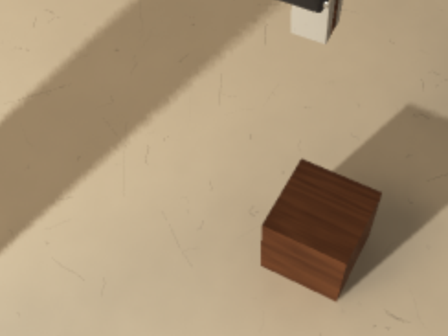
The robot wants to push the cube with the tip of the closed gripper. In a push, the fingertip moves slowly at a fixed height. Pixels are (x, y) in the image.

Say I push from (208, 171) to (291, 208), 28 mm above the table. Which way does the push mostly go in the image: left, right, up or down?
right

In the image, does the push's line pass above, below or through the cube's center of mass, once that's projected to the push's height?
Through it

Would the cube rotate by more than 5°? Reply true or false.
false
